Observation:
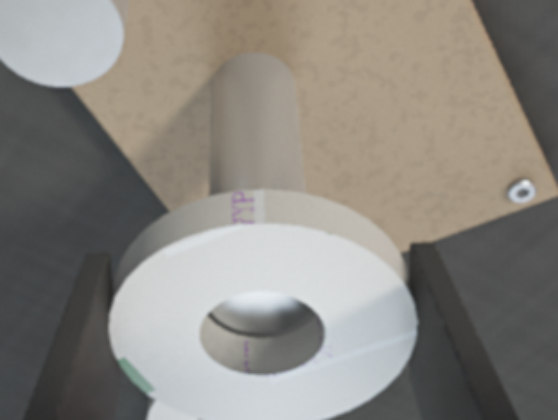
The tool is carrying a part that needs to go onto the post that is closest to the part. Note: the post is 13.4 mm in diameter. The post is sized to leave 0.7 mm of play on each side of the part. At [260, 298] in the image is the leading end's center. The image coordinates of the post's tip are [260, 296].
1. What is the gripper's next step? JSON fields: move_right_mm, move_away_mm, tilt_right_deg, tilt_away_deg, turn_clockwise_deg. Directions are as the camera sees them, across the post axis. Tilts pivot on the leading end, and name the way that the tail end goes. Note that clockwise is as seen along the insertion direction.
{"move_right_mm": 0.0, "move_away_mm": 0.1, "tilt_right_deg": 0, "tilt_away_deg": 0, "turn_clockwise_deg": 0}
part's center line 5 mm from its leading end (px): [262, 330]
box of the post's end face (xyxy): [206, 258, 315, 332]
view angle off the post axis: 48°
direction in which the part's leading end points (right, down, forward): [0.02, -0.58, 0.81]

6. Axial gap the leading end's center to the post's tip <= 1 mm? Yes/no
yes
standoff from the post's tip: 0.3 mm
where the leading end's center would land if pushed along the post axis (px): [260, 296]
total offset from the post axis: 0.1 mm
